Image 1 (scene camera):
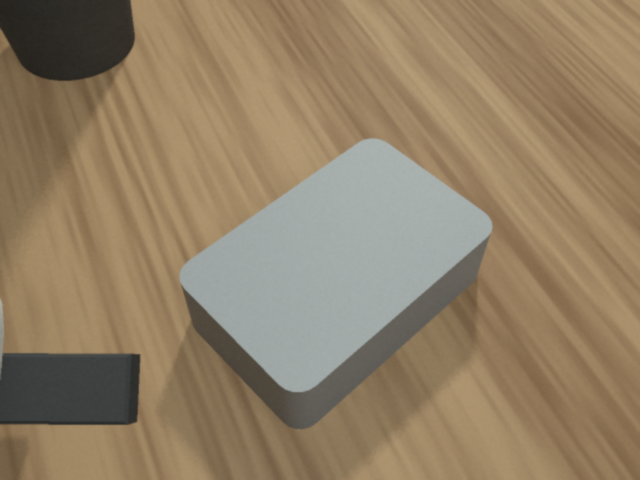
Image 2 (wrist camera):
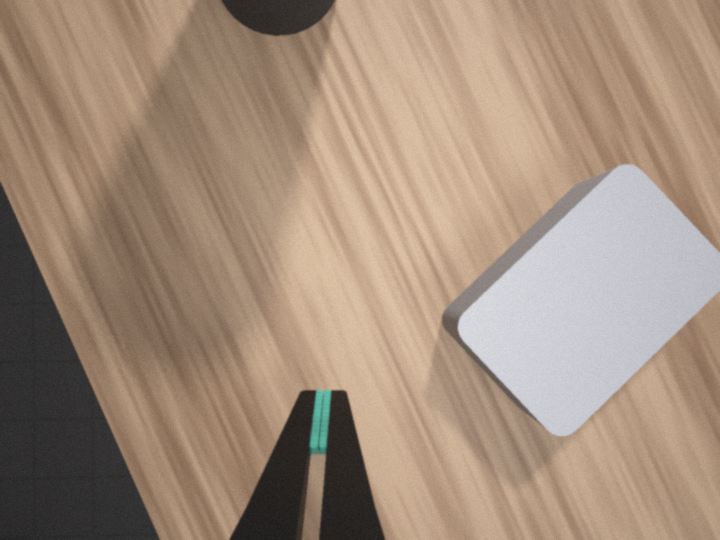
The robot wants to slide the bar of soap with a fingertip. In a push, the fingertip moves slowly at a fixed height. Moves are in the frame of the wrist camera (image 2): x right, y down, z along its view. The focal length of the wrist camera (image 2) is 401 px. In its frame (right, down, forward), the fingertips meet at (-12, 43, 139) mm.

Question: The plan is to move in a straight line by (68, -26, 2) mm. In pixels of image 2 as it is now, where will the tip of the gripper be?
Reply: (518, 318)

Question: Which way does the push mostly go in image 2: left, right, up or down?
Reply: right

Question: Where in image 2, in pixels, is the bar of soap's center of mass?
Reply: (574, 297)

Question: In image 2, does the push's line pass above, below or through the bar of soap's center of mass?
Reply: Through it

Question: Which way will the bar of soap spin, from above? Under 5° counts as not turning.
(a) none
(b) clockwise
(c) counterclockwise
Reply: a

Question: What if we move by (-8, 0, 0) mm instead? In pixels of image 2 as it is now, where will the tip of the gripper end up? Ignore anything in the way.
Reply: (300, 393)
